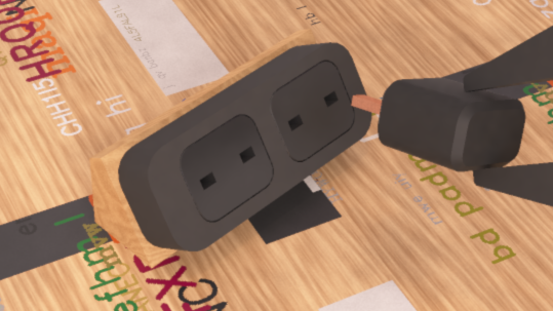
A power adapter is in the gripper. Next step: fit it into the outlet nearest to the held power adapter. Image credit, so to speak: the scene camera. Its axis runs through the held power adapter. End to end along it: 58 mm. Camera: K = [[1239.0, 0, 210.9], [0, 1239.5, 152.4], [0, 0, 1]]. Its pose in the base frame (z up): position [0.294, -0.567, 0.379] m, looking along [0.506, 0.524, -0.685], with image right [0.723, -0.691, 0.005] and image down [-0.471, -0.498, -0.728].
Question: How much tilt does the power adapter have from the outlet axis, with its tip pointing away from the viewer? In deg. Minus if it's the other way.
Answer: -6

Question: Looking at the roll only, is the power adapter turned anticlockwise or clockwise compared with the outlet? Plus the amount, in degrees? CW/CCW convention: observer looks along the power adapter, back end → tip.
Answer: clockwise, 25°

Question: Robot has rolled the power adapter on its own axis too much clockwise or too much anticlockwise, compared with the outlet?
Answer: clockwise

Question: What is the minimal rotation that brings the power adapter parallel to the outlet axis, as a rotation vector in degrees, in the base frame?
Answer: [-17, 1, 1]

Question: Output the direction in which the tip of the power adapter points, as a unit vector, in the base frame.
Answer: [0.02, 0.96, -0.29]

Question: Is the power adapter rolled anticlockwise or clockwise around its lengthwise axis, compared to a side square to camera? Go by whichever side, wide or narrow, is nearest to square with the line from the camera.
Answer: anticlockwise

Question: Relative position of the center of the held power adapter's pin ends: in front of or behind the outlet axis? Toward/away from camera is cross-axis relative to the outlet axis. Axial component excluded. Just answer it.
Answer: in front

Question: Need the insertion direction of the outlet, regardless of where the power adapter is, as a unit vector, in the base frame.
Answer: [0.00, 0.83, -0.56]

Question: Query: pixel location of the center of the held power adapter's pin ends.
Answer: (375, 98)

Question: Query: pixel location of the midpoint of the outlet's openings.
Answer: (313, 110)

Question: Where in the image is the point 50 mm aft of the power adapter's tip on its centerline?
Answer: (477, 131)

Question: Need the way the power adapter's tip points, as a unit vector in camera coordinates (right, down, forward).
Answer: [-0.65, -0.27, 0.71]

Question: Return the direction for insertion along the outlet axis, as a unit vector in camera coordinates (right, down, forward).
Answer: [-0.57, 0.00, 0.82]

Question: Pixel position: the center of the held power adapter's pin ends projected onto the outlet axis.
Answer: (382, 107)

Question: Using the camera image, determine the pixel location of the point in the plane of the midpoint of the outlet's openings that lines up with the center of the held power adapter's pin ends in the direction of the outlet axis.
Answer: (307, 102)
